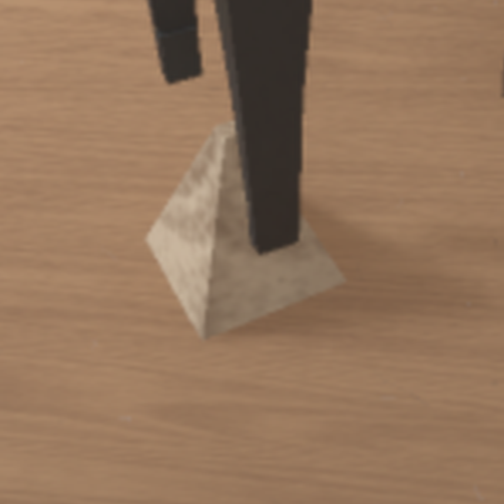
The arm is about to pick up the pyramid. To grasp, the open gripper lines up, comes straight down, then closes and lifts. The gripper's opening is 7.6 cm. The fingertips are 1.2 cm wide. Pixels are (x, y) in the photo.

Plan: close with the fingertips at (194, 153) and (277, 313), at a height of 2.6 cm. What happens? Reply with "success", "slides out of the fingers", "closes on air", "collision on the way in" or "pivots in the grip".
success
